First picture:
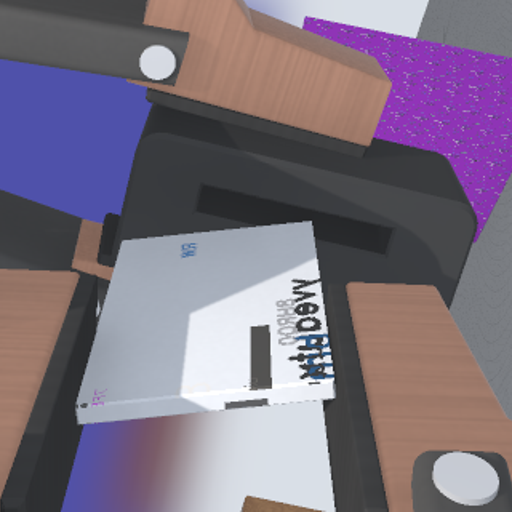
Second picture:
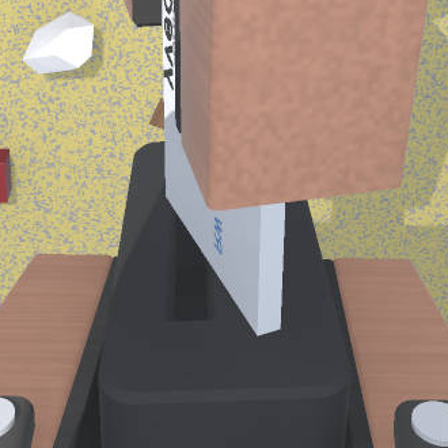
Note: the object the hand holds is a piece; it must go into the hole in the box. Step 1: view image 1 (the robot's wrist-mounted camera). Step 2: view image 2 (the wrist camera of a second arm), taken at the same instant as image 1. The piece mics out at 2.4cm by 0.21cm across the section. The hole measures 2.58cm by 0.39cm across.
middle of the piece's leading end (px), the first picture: (218,237)
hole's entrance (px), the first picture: (294,221)
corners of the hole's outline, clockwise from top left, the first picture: (202,186), (393,230), (385,256), (195,212)
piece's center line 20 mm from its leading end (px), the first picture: (211,328)
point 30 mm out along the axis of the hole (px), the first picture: (304,362)
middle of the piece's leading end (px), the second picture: (215,255)
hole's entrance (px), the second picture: (191,238)
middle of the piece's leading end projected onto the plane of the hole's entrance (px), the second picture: (214,294)
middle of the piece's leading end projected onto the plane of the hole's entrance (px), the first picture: (219,221)
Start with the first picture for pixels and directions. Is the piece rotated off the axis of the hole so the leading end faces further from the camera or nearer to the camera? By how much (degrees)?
0°
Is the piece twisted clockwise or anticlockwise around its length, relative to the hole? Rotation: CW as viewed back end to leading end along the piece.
anticlockwise
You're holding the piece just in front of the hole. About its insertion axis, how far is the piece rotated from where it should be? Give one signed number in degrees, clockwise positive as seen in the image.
-20°
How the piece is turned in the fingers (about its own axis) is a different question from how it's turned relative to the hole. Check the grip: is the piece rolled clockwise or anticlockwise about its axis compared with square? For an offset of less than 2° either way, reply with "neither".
anticlockwise
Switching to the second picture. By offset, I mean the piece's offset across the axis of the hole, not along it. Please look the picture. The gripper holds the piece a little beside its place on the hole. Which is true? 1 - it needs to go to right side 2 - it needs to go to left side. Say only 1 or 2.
2
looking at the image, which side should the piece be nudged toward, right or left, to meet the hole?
left
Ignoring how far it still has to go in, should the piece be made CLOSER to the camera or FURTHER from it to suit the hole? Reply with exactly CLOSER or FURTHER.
FURTHER
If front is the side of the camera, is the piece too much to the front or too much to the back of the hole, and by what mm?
Too much to the front, 9.6 mm.
